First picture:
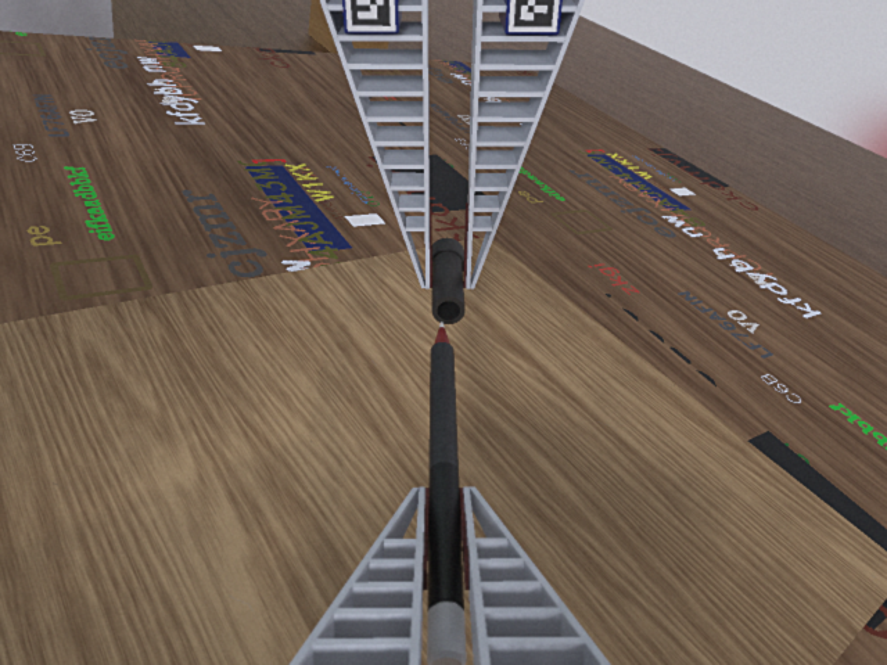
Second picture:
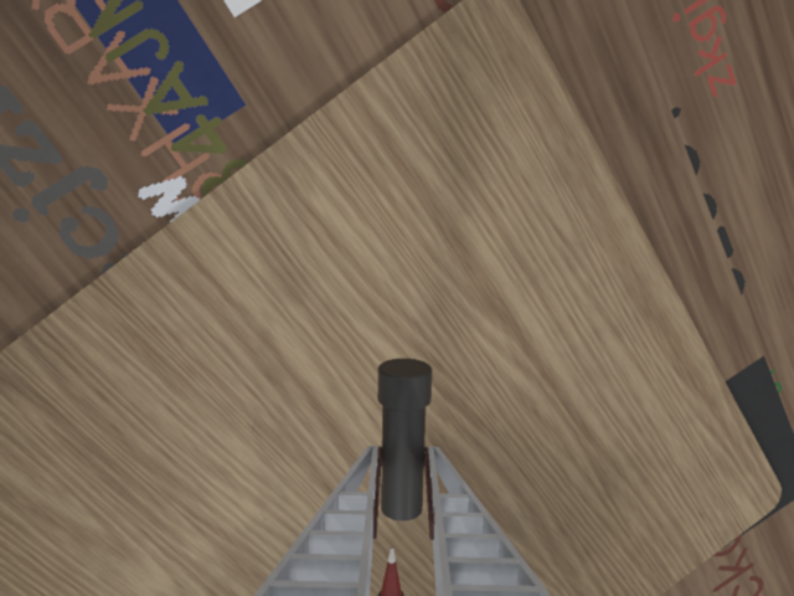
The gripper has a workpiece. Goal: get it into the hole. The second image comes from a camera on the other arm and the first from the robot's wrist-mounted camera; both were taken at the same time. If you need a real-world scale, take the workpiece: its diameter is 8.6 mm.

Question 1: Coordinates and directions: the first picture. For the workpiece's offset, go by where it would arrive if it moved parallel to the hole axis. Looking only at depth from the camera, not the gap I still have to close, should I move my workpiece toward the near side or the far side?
Toward the far side.
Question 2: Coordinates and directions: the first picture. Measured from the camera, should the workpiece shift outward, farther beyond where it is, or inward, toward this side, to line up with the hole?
Outward
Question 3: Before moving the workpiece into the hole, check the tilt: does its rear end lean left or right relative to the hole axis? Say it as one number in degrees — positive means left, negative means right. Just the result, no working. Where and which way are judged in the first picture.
0
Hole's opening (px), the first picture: [448, 310]
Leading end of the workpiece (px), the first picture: [441, 322]
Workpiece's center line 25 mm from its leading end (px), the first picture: [442, 363]
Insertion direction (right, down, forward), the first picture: [-0.01, -0.58, 0.82]
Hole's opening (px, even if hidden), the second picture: [401, 508]
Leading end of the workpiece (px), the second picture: [392, 548]
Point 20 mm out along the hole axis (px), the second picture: [400, 561]
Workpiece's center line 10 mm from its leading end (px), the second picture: [391, 574]
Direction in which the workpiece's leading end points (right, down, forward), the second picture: [0.02, -0.97, -0.25]
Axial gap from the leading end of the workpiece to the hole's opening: 12.7 mm
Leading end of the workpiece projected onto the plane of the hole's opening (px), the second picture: [392, 513]
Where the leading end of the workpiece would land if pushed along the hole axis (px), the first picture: [441, 304]
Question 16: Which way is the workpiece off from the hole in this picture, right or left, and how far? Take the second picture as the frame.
Left, 2.8 mm
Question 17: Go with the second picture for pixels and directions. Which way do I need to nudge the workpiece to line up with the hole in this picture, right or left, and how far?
Right, 2.8 mm
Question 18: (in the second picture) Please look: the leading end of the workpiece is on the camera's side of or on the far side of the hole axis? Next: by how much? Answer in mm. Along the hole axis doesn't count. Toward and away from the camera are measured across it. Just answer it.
2.9 mm to the camera's side
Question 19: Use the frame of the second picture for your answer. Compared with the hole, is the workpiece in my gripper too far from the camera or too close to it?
It's too close to the camera.
